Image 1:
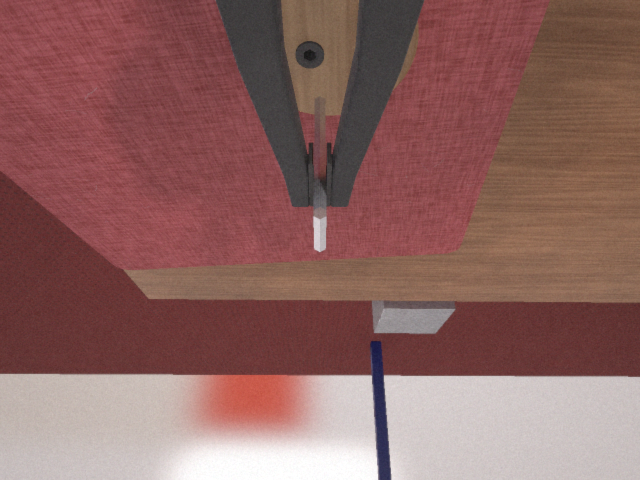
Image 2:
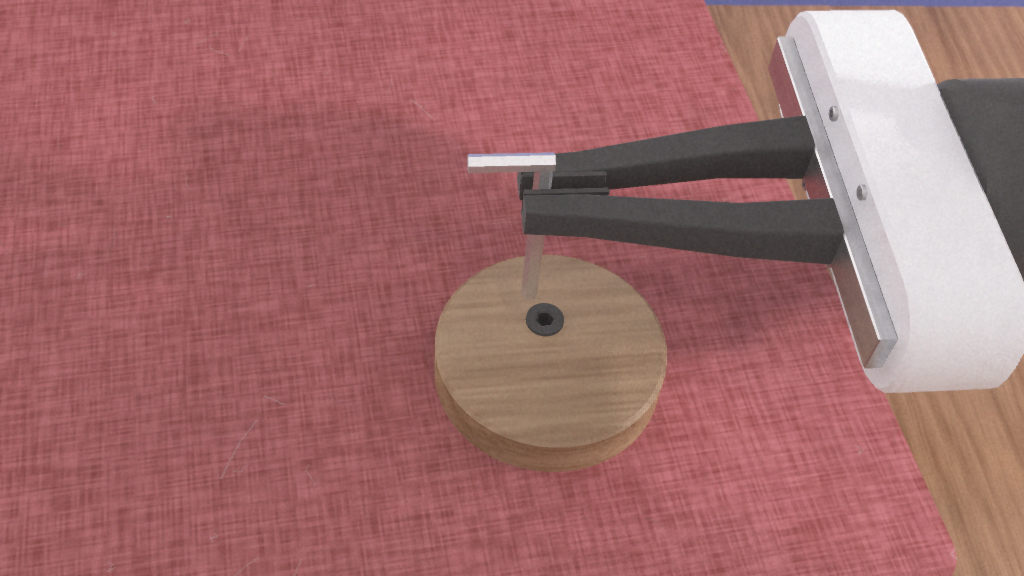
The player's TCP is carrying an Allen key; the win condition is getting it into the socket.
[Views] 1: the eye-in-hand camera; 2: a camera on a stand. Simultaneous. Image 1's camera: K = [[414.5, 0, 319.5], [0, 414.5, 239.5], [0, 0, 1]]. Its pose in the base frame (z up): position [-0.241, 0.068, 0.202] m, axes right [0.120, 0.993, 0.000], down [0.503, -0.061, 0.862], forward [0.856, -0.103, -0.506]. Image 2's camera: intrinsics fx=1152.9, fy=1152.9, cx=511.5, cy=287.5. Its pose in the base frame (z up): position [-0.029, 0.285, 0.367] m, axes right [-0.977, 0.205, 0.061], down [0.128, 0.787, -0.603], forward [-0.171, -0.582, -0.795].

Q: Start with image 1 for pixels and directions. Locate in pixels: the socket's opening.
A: (309,56)
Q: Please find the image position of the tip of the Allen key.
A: (320,100)
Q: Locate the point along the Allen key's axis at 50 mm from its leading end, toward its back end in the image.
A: (320,182)
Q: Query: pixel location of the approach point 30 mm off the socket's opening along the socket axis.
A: (309,98)
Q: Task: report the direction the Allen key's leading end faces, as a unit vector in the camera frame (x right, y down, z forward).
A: [0.00, -0.86, 0.51]
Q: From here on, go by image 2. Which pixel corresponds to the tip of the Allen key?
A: (529,294)
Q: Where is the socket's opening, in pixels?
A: (545,318)
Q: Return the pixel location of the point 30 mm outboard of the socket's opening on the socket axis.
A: (552,268)
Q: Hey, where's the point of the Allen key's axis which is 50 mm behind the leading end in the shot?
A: (540,199)
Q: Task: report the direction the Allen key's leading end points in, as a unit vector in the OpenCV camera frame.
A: [-0.06, 0.60, 0.80]
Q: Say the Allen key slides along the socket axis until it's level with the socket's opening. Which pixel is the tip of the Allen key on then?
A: (524,330)
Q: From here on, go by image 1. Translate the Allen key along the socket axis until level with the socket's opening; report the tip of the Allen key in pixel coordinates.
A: (320,70)
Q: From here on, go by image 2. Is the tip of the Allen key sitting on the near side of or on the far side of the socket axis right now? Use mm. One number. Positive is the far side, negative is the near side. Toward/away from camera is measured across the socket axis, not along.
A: -6.5
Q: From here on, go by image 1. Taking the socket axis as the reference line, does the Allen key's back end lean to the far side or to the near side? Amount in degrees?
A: 0°
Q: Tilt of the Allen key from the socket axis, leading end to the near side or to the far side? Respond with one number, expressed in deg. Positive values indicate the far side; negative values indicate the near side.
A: 0
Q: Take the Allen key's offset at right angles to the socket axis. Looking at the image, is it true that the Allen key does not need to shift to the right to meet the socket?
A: Yes
